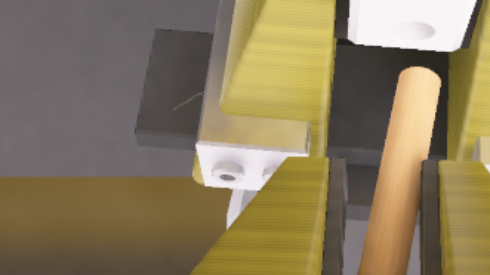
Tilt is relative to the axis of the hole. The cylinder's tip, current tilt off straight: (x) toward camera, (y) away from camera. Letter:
y

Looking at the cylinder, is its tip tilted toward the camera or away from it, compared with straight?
away

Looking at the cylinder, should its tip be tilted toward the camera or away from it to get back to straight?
toward

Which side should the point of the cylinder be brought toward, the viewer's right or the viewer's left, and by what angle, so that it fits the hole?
The viewer's left, 6°

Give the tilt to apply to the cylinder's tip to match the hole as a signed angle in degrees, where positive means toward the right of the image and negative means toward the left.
-6°

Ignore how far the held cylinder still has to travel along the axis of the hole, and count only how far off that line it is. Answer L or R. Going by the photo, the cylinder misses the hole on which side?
R

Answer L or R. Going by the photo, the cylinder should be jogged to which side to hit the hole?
L

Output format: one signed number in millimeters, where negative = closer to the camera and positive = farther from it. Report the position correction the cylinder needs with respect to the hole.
-2
